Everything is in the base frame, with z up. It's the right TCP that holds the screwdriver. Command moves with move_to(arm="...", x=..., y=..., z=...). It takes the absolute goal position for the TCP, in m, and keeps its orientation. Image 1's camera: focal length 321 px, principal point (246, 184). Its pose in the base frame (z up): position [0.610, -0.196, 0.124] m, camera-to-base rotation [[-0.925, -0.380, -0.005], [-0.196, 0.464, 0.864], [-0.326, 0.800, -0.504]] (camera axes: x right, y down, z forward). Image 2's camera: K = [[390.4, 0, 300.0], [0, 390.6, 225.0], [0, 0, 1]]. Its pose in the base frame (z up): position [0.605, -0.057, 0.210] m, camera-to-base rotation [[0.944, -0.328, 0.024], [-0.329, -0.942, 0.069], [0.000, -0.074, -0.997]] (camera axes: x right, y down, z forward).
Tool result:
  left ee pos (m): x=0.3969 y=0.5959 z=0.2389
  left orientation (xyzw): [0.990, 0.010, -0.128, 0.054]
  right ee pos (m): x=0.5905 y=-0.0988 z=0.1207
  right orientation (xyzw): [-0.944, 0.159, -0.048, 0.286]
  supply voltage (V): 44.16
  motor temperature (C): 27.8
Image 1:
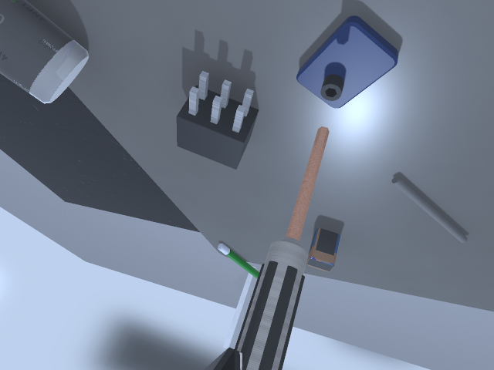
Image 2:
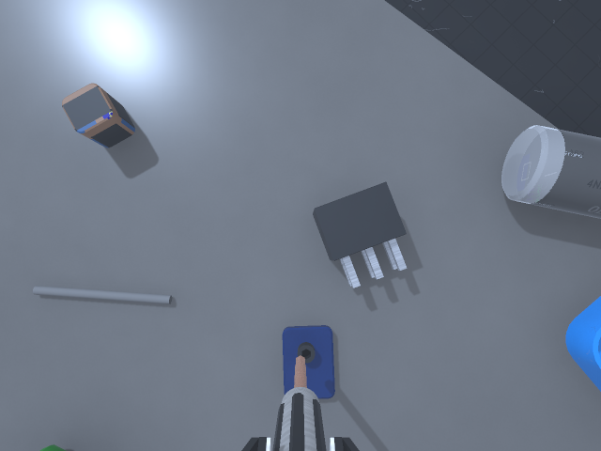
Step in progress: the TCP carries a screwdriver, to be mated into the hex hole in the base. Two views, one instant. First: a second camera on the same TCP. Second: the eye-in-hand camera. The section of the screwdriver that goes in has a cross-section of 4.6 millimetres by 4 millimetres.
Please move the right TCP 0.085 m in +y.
move_to(arm="right", x=0.5905, y=-0.0138, z=0.1207)

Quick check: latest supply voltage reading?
44.16 V

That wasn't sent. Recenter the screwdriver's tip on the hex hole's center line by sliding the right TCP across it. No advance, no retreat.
move_to(arm="right", x=0.5926, y=-0.1015, z=0.1207)
